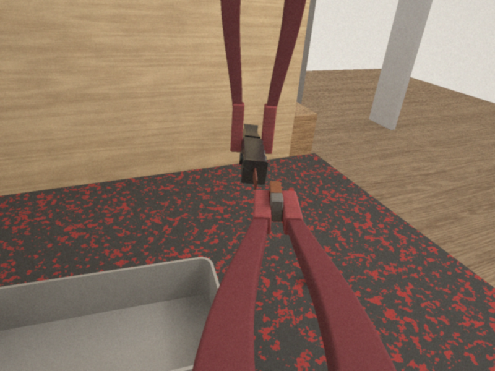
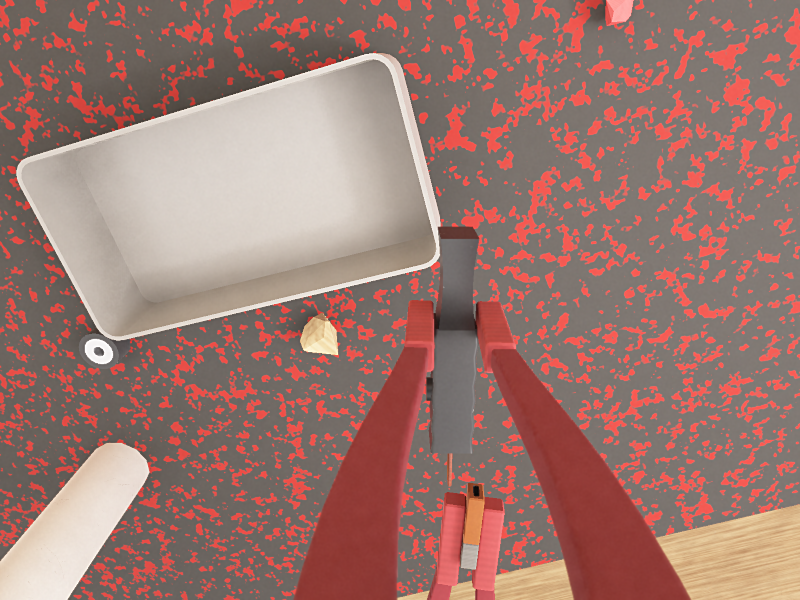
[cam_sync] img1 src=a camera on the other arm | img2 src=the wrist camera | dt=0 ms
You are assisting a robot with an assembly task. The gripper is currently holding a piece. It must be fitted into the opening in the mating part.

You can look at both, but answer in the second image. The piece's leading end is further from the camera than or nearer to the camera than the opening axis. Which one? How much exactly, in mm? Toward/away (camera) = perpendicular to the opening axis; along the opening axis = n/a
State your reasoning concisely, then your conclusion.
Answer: The second image: tip at [448, 481], opening at [476, 490]
The first image: tip at [255, 185], opening at [274, 190]
Let g be the gap along the axis, d the offset away from the second image's camera, and s the offset to the right in the second image
s ≈ -8.4 mm
In the second image it looks 1.4 mm out along the axis: 0.86 g + 0.51 d + 0.01 s = 1.4
In the first image it looks 3.4 mm out along the axis: 0.34 g - 0.94 d - 0.06 s = 3.4
Solving: g = 2.9 mm, d = -2.0 mm
=> Nearer, 2.0 mm

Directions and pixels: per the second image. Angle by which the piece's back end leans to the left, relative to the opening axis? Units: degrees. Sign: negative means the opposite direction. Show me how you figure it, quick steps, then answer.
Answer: Tip at [448, 481]
50 mm back along its center line: [454, 326]
If it were straight, that would be at [467, 320]
The difference has a component of 11.1 px to the left
At about 3.67 px/mm, that's 11.1 / 3.67 = 3.0 mm
Its back end leans asin(3.0 / 50) = 3° that way, so its tip points to the right
=> 3

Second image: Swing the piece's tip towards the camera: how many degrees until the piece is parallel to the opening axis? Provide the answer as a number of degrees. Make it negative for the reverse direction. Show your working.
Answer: Tip at [448, 481]
50 mm back along its center line: [454, 326]
If it were straight, that would be at [467, 320]
The difference has a component of 6.0 px nearer to the camera
At about 0.94 px/mm, that's 6.0 / 0.94 = 6.4 mm
Its back end leans asin(6.4 / 50) = 7° that way, so its tip points further from the camera
=> 7

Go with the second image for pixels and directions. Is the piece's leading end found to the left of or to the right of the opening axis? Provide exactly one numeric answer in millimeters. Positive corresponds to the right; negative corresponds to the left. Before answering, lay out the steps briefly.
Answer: Tip at [448, 481], opening at [476, 490]
Gap along the axis ≈ 2.9 mm
Pushed straight in, it lands at [447, 489]
Its miss has a component of 28.2 px to the left
Scale that way ≈ 3.37 px/mm
Offset = 28.2 / 3.37 = 8.4 mm
=> -8.4

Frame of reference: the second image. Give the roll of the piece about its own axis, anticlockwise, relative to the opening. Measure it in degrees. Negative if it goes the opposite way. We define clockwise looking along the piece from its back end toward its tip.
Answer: 6
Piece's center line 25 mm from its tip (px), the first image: [253, 164]
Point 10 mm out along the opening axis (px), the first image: [273, 183]
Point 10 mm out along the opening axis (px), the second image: [479, 460]
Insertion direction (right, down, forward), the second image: [-0.08, 0.97, 0.23]
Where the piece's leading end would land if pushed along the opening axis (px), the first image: [255, 187]
